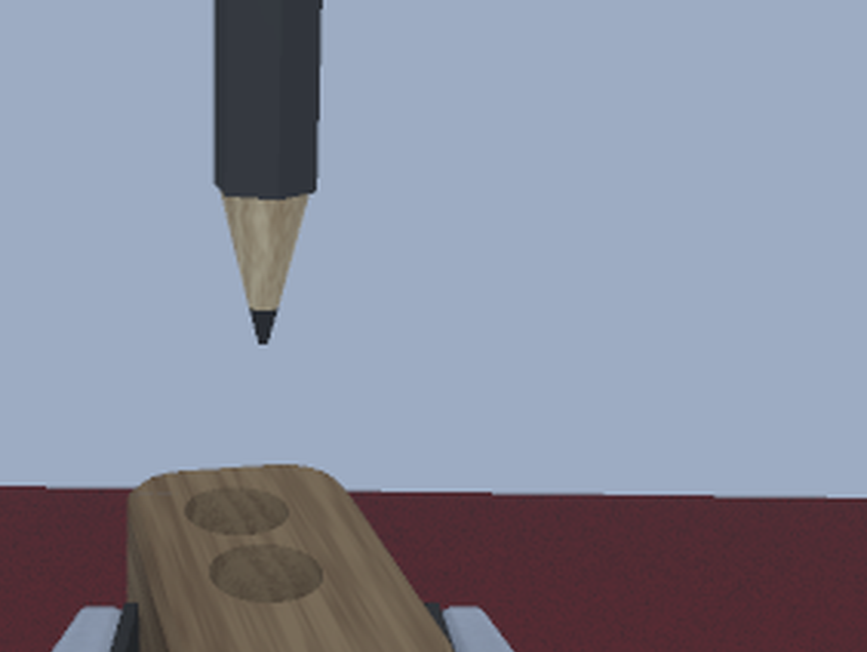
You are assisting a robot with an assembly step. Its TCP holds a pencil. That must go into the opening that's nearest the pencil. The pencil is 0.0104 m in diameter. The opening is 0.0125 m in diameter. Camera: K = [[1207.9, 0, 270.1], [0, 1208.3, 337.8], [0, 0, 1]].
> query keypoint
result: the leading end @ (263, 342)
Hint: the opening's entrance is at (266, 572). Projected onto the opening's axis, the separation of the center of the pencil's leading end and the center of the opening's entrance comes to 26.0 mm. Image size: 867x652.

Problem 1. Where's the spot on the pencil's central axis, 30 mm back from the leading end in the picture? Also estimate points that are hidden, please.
(266, 42)
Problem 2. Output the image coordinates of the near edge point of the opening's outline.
(265, 602)
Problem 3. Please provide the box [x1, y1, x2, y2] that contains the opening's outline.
[208, 544, 323, 602]
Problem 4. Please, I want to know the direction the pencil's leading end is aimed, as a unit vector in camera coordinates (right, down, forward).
[-0.01, 0.94, 0.35]
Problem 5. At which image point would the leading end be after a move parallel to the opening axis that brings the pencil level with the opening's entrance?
(254, 567)
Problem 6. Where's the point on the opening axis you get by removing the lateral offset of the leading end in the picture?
(275, 346)
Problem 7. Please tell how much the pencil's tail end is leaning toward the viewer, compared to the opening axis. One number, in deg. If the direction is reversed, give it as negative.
+2
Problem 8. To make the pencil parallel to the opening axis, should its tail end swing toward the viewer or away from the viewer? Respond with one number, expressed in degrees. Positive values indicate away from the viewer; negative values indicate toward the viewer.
+2
